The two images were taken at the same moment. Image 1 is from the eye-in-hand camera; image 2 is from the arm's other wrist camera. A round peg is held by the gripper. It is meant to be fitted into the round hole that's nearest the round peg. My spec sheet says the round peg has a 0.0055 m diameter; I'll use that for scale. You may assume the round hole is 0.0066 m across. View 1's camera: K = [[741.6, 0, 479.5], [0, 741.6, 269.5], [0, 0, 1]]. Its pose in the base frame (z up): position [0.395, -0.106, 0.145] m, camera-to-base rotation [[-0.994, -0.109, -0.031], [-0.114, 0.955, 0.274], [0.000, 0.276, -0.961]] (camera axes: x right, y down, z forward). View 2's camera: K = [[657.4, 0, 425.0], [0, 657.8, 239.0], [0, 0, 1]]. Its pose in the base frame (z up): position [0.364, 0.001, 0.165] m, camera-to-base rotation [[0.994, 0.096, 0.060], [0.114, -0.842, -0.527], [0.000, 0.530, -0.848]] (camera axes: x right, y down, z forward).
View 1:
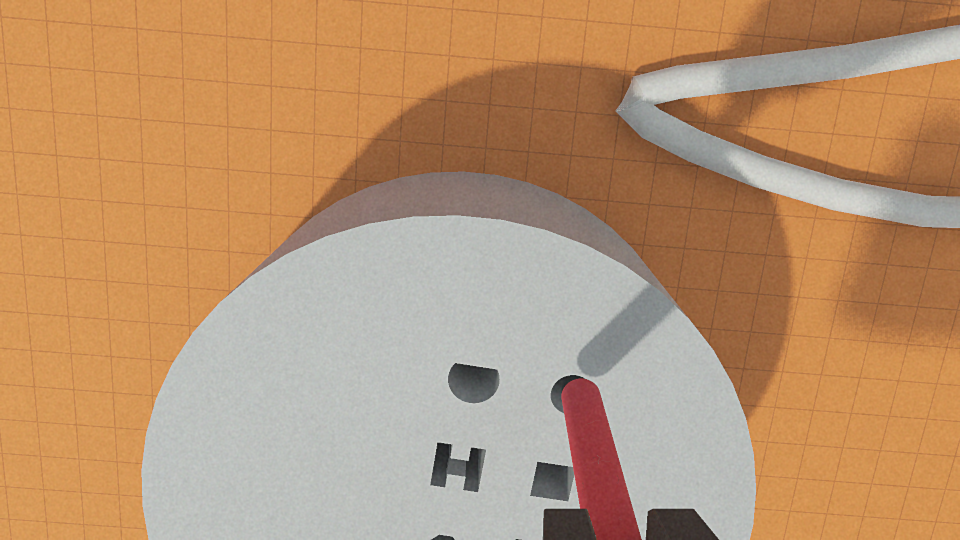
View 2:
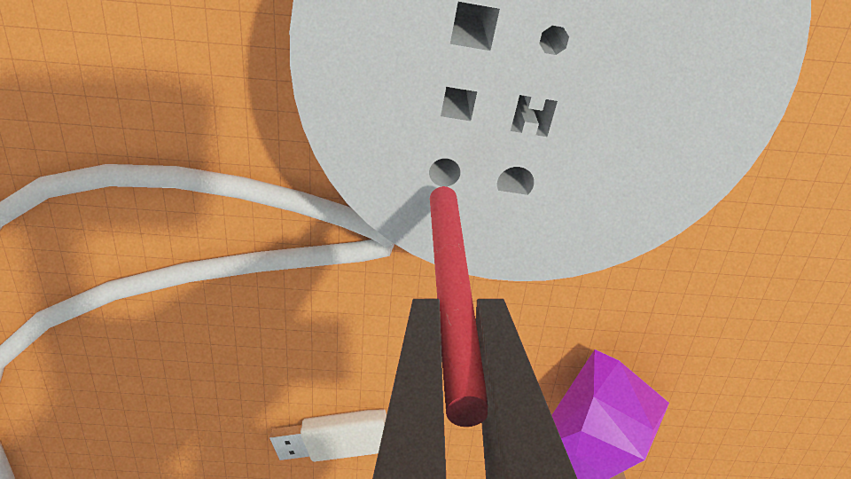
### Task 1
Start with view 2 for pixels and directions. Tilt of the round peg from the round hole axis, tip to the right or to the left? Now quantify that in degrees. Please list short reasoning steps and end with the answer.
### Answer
Tip at (443, 198)
50 mm back along its center line: (462, 370)
If it were straight, that would be at (451, 372)
The difference has a component of 11.3 px to the right
At about 7.27 px/mm, that's 11.3 / 7.27 = 1.6 mm
Its tail end leans asin(1.6 / 50) = 2° that way, so its tip points to the left
Answer: 2 degrees left
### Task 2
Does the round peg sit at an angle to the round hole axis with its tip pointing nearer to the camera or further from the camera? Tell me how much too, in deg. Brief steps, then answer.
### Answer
If it were straight, the round peg would be seen about 29° from end-on
It's seen about 28° from end-on
Its tail end leans 29 - 28 = 1° nearer to the camera, so its tip points further from the camera
Answer: 1 degree further
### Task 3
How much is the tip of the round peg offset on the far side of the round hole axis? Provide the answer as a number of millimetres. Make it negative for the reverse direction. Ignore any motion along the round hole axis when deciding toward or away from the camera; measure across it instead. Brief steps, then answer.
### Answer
View 2: tip at (443, 198), round hole at (444, 172)
View 1: tip at (580, 396), round hole at (572, 394)
Let g be the gap along the axis, d the offset away from view 2's camera, and s the offset to the right in view 2
s ≈ -0.6 mm
In view 2 it looks 5.2 mm out along the axis: 0.44 g + 0.9 d = 5.2
In view 1 it looks 0.5 mm out along the axis: 0.45 g - 0.87 d - 0.19 s = 0.5
Solving: g = 6.2 mm, d = 2.8 mm
Answer: 2.8
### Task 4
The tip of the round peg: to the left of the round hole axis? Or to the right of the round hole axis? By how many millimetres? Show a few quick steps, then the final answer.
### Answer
Tip at (443, 198), round hole at (444, 172)
Gap along the axis ≈ 6.2 mm
Pushed straight in, it lands at (442, 184)
Its miss has a component of 2.7 px to the left
Scale that way ≈ 4.78 px/mm
Offset = 2.7 / 4.78 = 0.6 mm
Answer: 0.6 mm left
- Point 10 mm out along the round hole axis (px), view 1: (580, 426)
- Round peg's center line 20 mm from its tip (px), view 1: (598, 472)
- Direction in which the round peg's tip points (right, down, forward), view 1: [0.03, -0.28, 0.96]
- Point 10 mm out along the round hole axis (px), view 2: (446, 195)
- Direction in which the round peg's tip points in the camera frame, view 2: [-0.03, -0.53, 0.85]
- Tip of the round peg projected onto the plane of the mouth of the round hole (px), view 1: (575, 378)
